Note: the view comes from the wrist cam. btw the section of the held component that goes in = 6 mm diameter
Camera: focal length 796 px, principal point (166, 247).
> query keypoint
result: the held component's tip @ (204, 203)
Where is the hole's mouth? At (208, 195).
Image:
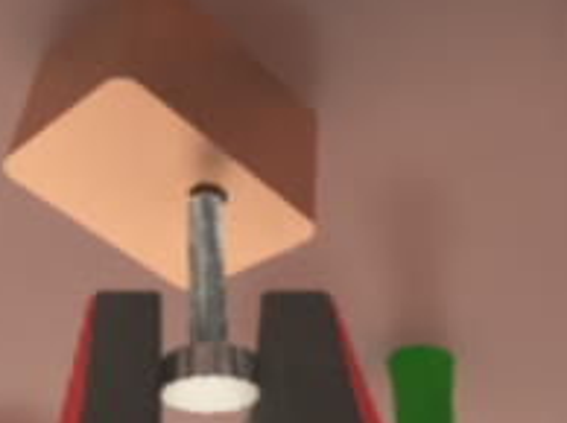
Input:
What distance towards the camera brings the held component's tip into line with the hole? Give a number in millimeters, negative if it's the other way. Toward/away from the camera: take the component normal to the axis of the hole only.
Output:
-2.9
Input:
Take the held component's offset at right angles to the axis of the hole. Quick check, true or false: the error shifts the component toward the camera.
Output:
True
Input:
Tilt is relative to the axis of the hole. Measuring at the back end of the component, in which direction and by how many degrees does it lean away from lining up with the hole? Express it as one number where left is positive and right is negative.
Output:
-8°
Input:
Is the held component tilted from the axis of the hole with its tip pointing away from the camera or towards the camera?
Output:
Towards
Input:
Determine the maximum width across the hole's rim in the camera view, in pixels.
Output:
40
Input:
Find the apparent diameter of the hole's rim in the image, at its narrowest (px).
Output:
26
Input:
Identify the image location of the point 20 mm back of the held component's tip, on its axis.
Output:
(207, 312)
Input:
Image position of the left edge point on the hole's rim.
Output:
(188, 192)
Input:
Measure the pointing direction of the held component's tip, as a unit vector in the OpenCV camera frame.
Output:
[0.00, -0.85, 0.52]
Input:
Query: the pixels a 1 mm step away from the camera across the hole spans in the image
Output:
3.8
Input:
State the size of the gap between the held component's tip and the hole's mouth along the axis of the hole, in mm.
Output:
4.1
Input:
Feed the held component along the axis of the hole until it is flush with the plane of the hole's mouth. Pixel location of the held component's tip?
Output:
(207, 184)
